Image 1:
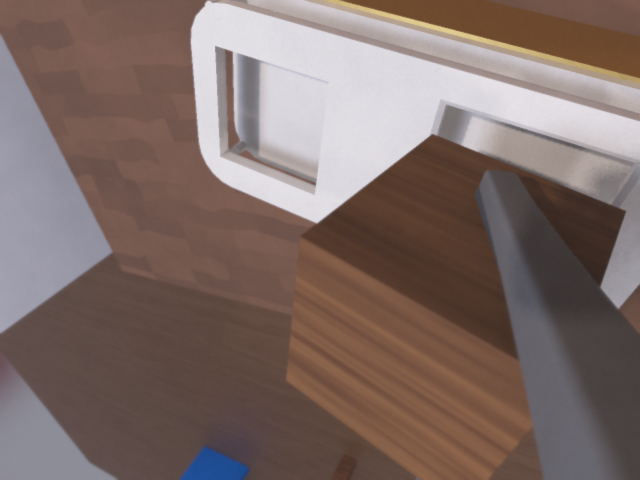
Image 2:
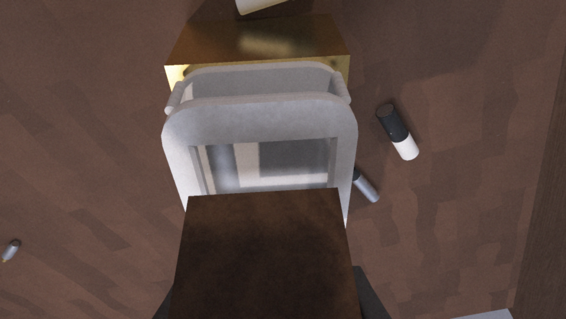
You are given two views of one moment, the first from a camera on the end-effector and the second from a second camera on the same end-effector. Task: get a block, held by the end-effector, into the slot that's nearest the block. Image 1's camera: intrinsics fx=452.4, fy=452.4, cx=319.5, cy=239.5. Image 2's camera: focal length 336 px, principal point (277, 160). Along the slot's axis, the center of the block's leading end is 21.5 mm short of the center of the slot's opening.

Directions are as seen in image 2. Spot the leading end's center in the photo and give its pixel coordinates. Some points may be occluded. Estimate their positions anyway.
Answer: (268, 228)

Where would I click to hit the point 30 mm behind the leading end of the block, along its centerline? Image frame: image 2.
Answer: (269, 297)

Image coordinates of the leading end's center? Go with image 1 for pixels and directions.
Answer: (487, 242)

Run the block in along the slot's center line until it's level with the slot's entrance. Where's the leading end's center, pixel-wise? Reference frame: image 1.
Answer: (500, 209)

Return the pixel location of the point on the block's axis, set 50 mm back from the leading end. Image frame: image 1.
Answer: (419, 336)

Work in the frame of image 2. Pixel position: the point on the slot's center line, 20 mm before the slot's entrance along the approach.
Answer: (268, 225)

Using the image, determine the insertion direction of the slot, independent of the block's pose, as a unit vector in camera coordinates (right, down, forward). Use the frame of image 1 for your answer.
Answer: [0.47, -0.55, 0.69]

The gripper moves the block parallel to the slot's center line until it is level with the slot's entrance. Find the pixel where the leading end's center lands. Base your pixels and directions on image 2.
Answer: (267, 193)

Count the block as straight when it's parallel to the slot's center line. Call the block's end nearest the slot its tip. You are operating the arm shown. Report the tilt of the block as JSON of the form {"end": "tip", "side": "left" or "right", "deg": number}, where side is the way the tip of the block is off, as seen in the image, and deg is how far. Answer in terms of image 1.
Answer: {"end": "tip", "side": "right", "deg": 8}

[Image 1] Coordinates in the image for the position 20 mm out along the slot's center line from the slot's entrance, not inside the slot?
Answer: (488, 240)

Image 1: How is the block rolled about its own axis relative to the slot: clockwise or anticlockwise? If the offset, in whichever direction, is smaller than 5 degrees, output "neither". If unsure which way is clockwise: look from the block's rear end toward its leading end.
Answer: neither

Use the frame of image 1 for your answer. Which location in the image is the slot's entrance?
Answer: (500, 209)

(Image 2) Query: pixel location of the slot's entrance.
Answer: (267, 193)

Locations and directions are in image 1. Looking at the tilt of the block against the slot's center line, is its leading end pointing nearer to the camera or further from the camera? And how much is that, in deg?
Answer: Further, 1 degree

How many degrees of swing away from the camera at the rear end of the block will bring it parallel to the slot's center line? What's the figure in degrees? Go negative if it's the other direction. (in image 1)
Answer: 1

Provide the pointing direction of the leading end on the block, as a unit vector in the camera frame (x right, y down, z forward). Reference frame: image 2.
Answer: [-0.03, -0.76, 0.65]

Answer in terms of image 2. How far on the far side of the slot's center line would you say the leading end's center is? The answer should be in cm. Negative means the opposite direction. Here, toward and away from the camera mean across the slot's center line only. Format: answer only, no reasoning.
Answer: 0.0

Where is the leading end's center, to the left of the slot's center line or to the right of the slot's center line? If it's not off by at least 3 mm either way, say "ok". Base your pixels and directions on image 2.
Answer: ok
